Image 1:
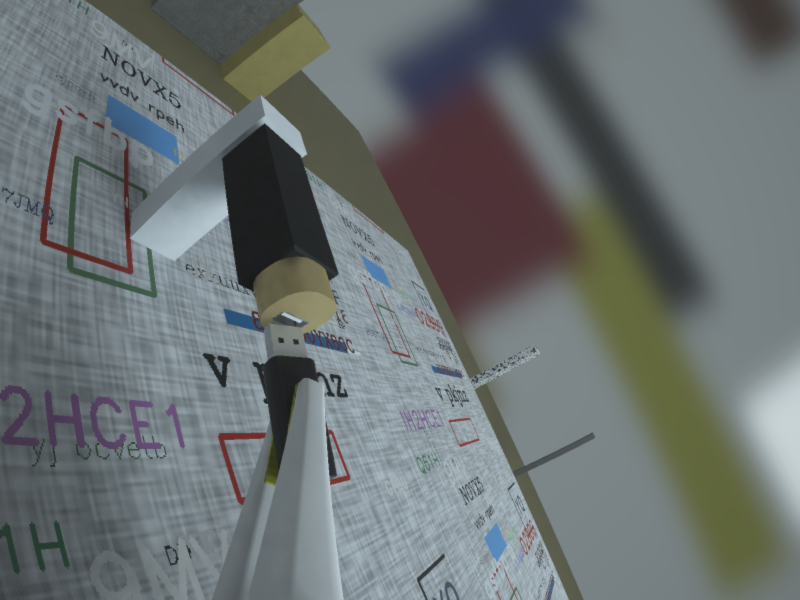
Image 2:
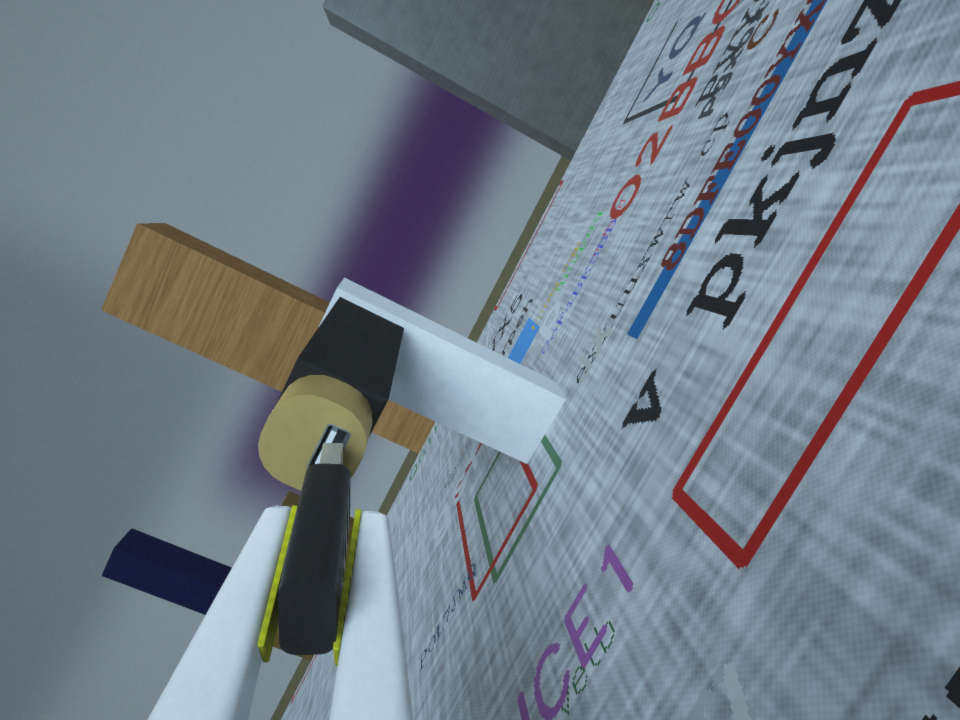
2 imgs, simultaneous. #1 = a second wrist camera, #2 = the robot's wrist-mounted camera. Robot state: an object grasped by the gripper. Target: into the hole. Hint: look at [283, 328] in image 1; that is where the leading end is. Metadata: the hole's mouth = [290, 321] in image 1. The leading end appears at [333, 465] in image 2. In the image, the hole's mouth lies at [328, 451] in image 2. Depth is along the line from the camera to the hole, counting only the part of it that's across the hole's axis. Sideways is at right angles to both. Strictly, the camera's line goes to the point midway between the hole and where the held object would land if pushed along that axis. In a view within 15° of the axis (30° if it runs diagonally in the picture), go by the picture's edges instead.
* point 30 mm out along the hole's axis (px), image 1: [313, 406]
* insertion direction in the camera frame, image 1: [-0.32, -0.81, 0.49]
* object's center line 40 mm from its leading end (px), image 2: [313, 582]
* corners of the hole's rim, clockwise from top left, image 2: [329, 424], [350, 433], [327, 477], [307, 468]
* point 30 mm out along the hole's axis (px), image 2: [301, 521]
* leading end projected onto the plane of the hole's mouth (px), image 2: [334, 461]
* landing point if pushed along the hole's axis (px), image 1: [281, 322]
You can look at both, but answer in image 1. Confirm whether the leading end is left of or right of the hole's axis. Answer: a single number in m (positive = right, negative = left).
-0.003
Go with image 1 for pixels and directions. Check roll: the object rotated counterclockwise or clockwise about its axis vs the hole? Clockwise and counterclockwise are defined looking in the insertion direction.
counterclockwise
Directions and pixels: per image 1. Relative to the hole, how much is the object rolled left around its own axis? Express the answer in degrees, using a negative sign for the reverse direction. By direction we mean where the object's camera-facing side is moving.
+23
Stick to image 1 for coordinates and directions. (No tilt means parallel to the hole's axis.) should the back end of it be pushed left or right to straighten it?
right
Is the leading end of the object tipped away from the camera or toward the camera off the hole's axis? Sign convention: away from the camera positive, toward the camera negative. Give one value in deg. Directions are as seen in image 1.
-2
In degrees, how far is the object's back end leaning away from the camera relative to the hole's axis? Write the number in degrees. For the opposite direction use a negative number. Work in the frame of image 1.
+2
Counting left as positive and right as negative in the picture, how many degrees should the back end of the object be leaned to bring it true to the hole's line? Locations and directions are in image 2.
5°
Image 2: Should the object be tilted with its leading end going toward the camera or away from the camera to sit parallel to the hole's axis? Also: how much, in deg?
away, 1°
